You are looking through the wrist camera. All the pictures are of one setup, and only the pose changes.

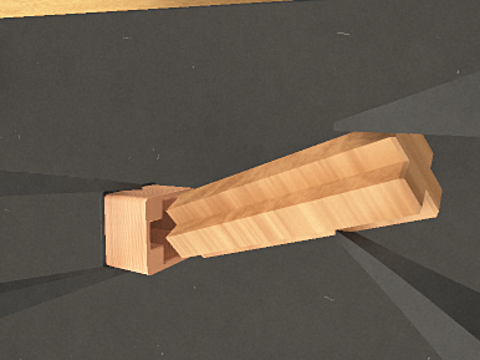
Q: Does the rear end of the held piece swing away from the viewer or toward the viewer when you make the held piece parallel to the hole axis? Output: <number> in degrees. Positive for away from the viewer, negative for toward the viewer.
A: 17

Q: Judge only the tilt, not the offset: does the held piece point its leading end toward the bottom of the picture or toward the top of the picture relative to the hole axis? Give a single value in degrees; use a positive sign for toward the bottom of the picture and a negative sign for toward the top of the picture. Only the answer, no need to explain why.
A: 13
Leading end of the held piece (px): x=191, y=226

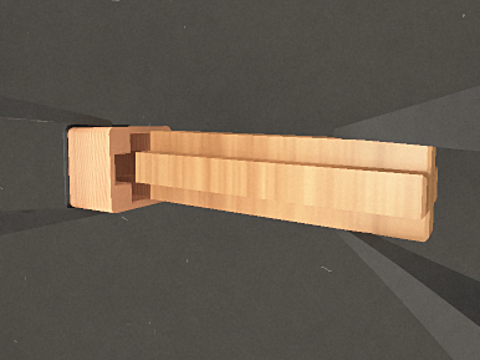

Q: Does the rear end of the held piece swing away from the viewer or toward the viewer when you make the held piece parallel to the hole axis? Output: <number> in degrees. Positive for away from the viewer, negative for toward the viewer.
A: -1

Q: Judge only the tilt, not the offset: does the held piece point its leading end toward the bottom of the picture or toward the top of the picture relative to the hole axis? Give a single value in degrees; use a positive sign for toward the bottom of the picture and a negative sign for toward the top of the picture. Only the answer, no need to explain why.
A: -2
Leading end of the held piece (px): x=158, y=163

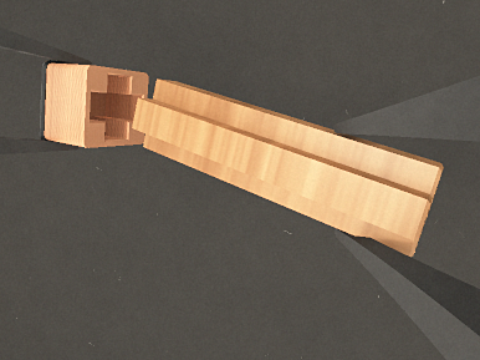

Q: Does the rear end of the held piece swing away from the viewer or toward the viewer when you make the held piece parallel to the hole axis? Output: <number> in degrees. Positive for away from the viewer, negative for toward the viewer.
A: -2

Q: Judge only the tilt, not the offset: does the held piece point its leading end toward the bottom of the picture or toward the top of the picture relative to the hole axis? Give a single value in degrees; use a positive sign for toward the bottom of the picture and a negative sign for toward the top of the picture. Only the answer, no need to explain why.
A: -10
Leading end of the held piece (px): x=158, y=112

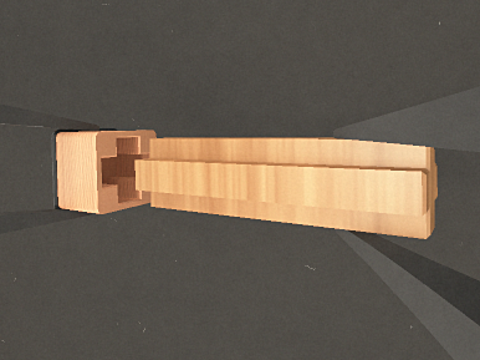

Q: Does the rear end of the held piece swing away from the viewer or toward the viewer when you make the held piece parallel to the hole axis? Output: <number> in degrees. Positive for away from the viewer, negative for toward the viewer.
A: 0

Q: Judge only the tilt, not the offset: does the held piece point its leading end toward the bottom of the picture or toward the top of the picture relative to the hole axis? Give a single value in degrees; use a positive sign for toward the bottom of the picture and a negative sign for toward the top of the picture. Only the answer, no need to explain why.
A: 0
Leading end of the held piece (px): x=158, y=171

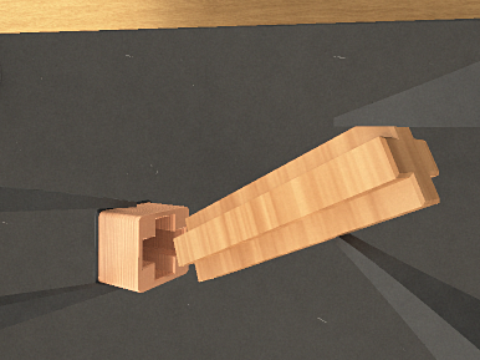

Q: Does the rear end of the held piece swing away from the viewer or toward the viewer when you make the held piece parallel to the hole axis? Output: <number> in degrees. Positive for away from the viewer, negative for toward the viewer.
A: 22

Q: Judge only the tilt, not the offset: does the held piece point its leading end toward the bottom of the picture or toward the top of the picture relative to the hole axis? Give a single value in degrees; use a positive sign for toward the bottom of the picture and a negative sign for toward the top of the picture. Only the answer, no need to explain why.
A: 19
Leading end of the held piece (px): x=201, y=248

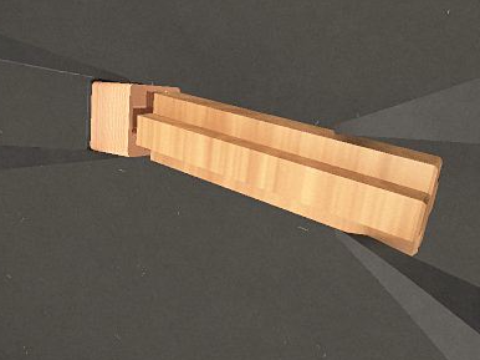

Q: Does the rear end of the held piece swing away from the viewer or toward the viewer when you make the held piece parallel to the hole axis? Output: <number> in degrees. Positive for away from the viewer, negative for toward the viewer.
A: -1

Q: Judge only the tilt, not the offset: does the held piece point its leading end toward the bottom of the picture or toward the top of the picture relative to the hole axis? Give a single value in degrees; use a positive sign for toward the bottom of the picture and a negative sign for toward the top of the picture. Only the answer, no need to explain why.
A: -7
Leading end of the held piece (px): x=161, y=124

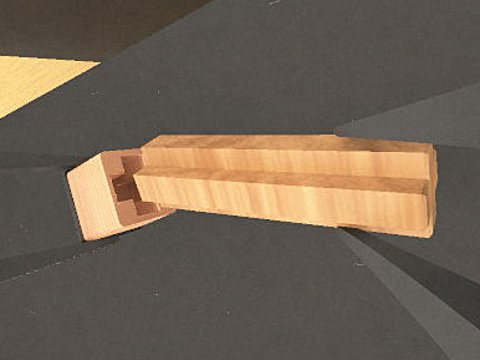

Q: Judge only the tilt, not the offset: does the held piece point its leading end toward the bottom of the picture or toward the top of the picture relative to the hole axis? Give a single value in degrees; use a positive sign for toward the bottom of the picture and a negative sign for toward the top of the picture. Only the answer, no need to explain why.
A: -22
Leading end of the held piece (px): x=158, y=171

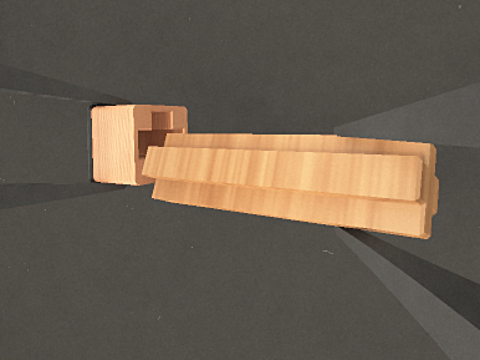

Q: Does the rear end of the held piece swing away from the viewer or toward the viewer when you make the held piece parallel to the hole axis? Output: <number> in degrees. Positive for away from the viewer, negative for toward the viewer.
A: 4

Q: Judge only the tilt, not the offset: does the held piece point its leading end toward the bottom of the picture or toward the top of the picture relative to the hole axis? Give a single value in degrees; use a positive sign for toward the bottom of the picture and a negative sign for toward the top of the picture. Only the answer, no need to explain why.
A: -1
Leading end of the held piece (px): x=167, y=168
